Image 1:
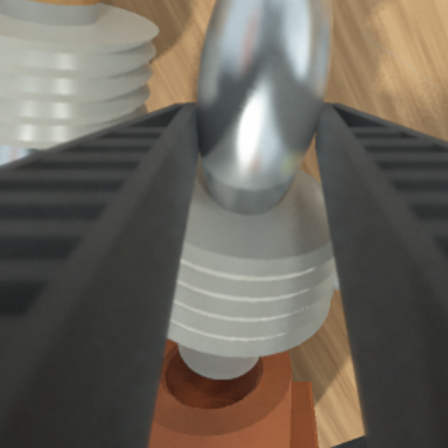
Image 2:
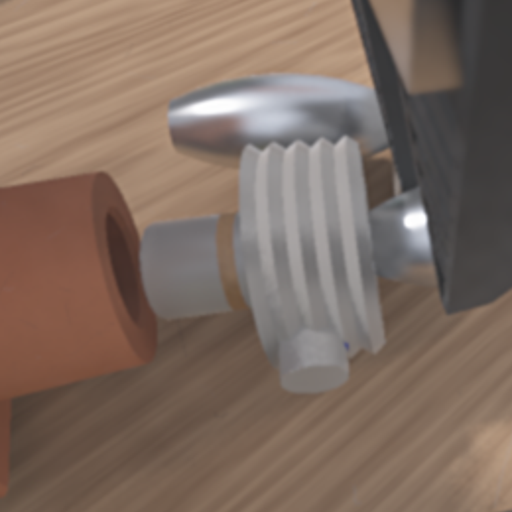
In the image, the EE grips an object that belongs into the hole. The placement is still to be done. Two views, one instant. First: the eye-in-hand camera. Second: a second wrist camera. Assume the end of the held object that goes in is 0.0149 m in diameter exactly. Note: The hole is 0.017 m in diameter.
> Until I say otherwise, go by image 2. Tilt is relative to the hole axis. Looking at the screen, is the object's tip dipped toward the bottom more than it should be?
No
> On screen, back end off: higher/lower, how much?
Lower, 5°
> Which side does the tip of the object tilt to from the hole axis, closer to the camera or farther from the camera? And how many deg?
Farther, 8°
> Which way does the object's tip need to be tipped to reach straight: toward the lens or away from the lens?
Toward the lens, by 8°.
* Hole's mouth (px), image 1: (211, 367)
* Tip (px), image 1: (219, 347)
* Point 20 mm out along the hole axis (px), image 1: (208, 273)
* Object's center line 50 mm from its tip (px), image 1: (260, 91)
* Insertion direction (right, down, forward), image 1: [0.00, 0.95, 0.32]
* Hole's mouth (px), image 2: (128, 267)
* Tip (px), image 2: (158, 271)
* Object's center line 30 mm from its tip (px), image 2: (360, 245)
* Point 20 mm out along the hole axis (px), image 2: (268, 238)
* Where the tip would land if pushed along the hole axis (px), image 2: (130, 277)
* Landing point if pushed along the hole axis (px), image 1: (219, 364)
